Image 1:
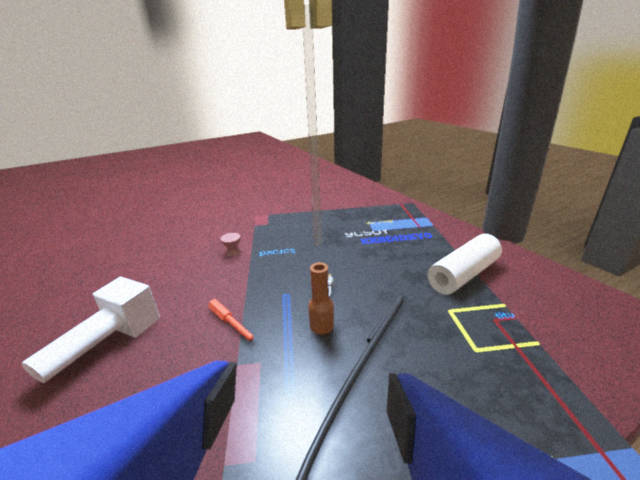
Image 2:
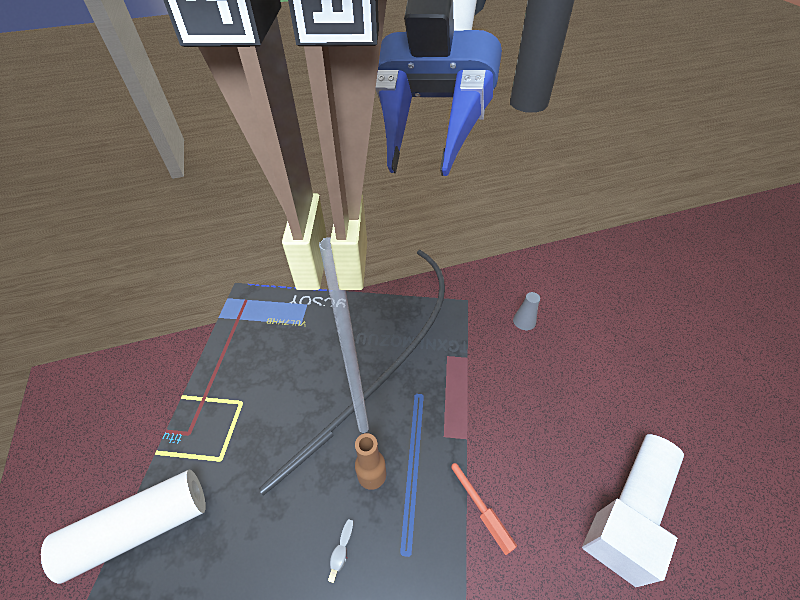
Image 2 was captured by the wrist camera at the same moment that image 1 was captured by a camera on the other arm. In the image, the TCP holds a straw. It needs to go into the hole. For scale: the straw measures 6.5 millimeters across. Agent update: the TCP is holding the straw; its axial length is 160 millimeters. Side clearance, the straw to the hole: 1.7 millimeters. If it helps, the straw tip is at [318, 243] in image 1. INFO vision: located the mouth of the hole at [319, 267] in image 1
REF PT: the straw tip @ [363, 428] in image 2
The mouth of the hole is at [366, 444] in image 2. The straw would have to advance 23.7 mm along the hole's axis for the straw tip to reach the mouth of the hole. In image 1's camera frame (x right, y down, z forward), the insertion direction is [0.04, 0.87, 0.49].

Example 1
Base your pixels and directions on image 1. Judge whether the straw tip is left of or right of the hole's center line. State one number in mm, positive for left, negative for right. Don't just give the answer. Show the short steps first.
Tip at [318, 243], hole at [319, 267]
Gap along the axis ≈ 23.7 mm
Pushed straight in, it lands at [319, 268]
Its miss has a component of 0.3 px right
Scale that way ≈ 1.19 px/mm
Offset = 0.3 / 1.19 = 0.3 mm
Answer: -0.3
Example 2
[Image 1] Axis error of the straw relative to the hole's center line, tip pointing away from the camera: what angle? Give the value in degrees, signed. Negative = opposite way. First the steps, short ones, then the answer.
Tip at [318, 243]
50 mm back along its center line: [315, 185]
If it were straight, that would be at [315, 185]
The difference has a component of 0.0 px away from the camera
At about 0.47 px/mm, that's 0.0 / 0.47 = 0.0 mm
Its top leans asin(0.0 / 50) = 0° that way
Answer: 0
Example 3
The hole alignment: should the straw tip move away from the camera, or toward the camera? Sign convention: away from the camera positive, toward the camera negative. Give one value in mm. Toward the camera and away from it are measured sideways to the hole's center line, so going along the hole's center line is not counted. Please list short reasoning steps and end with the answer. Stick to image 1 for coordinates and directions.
Image 1: tip at [318, 243], hole at [319, 267]
Image 2: tip at [363, 428], hole at [366, 444]
Let g be the gap along the axis, d the offset away from image 1's camera, and s the offset to the right in image 1
s ≈ 0.2 mm
In image 1 it looks 18.9 mm out along the axis: 0.83 g + 0.55 d = 18.9
In image 2 it looks 9.9 mm out along the axis: 0.36 g - 0.85 d + 0.38 s = 9.9
Solving: g = 23.8 mm, d = -1.5 mm
Answer: 1.5
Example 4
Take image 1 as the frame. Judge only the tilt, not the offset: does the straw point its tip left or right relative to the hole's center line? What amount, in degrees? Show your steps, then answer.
Tip at [318, 243]
50 mm back along its center line: [315, 185]
If it were straight, that would be at [315, 185]
The difference has a component of 0.0 px right
At about 1.36 px/mm, that's 0.0 / 1.36 = 0.0 mm
Its top leans asin(0.0 / 50) = 0° that way
Answer: 0 deg
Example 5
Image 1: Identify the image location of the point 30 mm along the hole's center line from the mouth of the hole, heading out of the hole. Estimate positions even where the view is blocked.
[317, 236]
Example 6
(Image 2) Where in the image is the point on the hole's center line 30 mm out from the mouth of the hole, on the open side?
[362, 426]
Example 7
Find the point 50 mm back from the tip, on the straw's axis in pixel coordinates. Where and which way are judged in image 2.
[356, 391]
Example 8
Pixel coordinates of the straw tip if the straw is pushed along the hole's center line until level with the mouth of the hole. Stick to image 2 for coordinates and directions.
[366, 441]
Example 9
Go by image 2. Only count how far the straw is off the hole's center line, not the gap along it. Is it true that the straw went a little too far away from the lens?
Yes
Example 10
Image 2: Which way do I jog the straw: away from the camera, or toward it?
toward
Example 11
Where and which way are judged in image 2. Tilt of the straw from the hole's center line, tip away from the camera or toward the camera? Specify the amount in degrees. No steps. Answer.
0 deg
